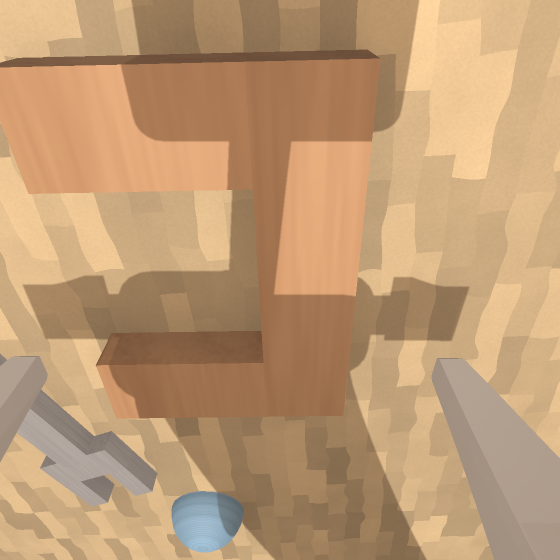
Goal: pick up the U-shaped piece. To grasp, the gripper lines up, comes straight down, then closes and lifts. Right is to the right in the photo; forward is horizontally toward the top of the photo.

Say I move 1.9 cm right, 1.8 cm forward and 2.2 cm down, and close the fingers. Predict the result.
The fingers miss it, and close on air.

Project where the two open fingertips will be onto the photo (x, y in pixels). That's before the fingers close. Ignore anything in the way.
(130, 260) and (494, 261)
